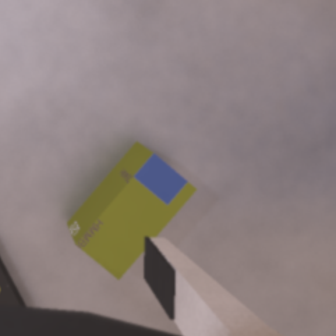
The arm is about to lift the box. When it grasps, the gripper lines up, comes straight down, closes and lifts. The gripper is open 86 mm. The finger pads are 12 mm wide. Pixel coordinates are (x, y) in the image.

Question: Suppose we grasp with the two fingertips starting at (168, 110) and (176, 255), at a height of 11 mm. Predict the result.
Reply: It slips out as the fingers close.
